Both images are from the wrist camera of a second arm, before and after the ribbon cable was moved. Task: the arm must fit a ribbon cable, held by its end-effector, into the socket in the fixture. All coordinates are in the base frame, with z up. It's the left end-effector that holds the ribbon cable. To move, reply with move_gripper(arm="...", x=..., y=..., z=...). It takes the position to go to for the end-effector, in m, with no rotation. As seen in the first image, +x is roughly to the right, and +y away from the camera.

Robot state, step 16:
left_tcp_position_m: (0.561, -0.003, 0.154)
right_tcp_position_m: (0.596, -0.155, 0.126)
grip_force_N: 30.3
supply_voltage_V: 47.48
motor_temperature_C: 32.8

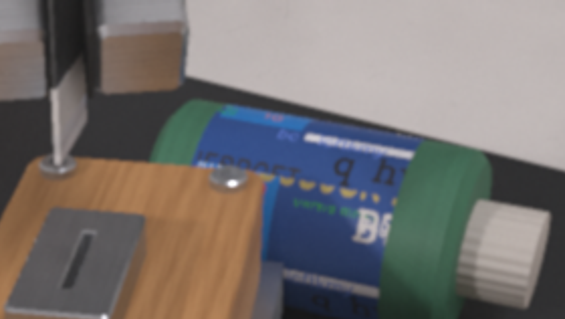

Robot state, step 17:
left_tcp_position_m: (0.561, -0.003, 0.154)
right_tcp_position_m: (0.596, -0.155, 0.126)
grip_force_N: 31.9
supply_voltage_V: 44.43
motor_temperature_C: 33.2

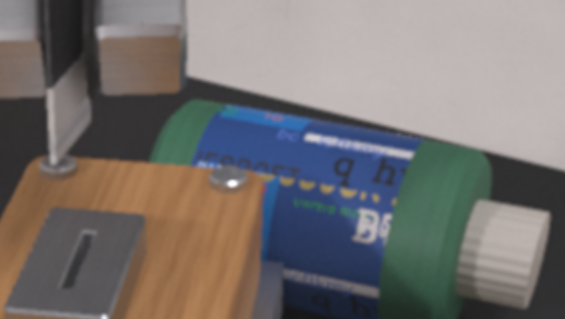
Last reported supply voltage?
44.43 V
